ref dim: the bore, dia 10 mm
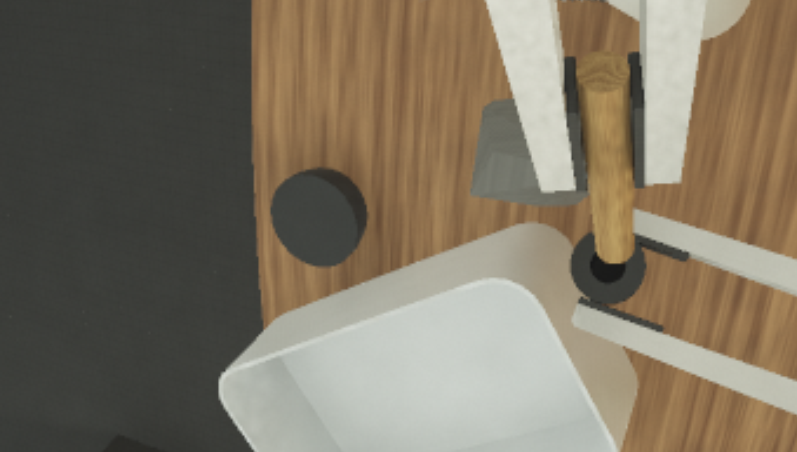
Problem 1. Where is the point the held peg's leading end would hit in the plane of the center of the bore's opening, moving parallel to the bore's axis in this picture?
(615, 254)

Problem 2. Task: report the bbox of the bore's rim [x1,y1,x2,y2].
[590, 247, 625, 283]

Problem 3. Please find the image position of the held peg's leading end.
(615, 246)

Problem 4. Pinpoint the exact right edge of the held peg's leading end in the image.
(634, 246)

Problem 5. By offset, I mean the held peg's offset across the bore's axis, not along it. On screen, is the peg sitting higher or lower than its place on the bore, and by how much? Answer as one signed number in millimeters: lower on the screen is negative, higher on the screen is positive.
+3.1 mm

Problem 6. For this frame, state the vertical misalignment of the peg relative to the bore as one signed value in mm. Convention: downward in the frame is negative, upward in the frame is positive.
+3.1 mm

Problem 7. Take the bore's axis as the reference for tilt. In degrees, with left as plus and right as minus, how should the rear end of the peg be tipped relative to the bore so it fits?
-2°

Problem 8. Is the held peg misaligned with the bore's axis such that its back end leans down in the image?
no

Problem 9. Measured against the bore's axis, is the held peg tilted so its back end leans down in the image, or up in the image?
up

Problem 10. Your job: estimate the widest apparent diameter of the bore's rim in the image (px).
36 px

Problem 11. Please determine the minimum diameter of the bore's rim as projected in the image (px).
35 px

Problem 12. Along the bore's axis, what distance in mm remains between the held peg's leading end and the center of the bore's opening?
Can't tell exactly from nearly end-on: roughly 22 to 46 mm. A look from the side would help.

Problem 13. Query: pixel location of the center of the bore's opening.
(608, 265)

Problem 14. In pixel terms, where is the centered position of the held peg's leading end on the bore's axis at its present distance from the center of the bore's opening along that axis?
(606, 259)

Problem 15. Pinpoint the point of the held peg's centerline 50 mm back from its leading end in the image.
(607, 132)

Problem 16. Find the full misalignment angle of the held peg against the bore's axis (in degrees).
22°
